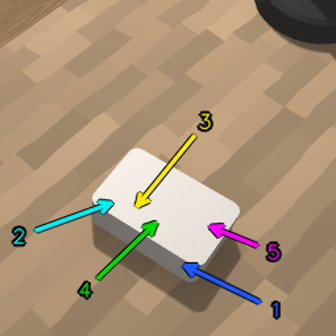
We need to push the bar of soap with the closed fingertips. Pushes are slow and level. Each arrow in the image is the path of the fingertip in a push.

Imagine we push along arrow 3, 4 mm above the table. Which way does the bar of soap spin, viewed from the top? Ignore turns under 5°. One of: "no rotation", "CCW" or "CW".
CCW
